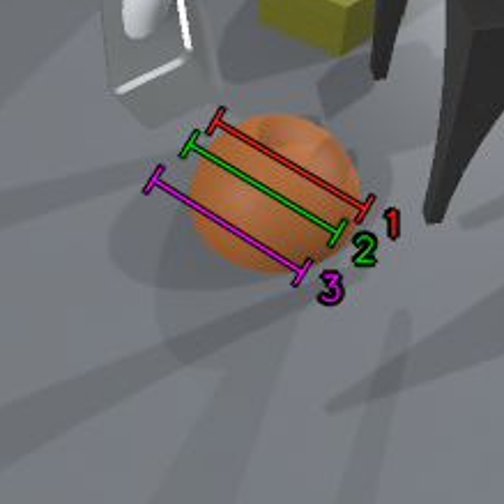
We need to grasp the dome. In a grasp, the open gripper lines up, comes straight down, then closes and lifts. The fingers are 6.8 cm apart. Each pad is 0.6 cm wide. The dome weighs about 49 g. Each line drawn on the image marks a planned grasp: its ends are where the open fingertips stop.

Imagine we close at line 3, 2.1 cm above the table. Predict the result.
The fingers miss it, and close on air.
